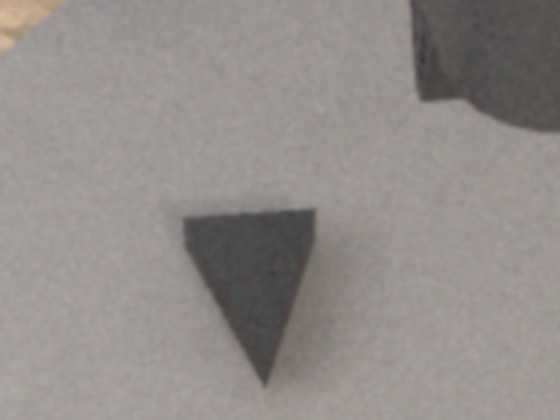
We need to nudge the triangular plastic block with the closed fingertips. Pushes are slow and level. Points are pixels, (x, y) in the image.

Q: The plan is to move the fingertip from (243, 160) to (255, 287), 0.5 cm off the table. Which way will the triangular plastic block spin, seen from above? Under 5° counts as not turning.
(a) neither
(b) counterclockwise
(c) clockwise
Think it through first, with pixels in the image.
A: In the image, it goes mostly down.
The center of mass is at (254, 273). Projected to the push's height, it's at (254, 279).
The push's line passes through the center of mass.
Pushing down, through the center of mass, slides it with almost no turn.
Answer: a
